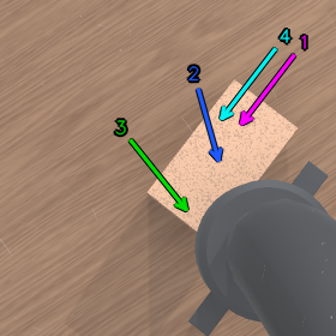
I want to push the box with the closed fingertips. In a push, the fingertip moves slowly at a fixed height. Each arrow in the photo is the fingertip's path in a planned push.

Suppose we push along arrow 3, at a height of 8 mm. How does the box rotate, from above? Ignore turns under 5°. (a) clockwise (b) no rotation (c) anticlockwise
c
